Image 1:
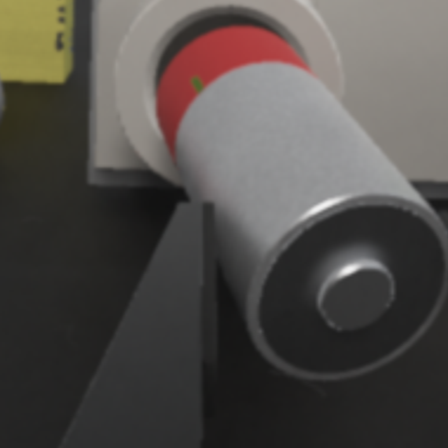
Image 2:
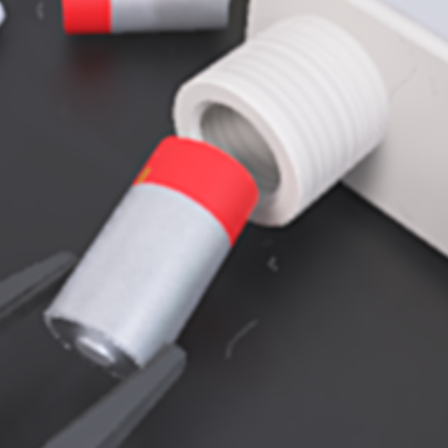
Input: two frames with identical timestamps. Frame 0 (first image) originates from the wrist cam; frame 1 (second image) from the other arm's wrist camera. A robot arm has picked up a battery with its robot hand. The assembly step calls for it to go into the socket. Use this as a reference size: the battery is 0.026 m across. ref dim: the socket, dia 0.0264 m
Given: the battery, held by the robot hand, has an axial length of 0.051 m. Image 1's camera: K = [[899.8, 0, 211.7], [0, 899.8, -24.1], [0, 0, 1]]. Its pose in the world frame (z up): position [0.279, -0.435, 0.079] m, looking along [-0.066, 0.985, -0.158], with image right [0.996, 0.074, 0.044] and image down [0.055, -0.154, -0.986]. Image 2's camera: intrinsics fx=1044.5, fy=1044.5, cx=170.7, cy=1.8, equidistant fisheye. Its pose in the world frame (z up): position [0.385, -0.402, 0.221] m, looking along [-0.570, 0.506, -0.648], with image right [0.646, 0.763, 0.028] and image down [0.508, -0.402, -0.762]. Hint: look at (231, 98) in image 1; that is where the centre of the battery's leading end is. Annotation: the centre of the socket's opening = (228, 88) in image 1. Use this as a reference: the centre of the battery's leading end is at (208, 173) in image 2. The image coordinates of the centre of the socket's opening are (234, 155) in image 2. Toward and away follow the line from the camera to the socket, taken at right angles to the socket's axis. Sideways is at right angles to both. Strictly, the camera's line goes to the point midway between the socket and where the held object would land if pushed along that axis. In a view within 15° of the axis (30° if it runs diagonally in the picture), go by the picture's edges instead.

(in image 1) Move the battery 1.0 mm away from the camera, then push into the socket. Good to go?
No. Swing the battery's tail end 14 degrees left and 12 degrees towards the camera, pivoting on its tip. Then make that move, and slide it straight in.
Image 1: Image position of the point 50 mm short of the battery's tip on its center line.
(354, 291)
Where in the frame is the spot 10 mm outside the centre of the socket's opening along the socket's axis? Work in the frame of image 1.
(229, 105)
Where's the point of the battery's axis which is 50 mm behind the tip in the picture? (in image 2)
(96, 349)
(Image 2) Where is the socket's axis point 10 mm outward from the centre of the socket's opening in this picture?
(205, 177)
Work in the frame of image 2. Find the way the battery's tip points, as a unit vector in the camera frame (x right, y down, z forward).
[0.49, -0.67, 0.56]
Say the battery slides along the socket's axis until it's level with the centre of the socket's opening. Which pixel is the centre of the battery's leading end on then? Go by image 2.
(235, 152)
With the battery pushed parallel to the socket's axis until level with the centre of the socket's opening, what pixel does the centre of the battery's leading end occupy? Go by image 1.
(230, 83)
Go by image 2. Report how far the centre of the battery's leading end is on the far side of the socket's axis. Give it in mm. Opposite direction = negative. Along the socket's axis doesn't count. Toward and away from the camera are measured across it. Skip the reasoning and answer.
-1.0
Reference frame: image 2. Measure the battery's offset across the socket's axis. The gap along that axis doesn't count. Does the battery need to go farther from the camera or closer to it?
Farther from the camera, by 1.0 mm.
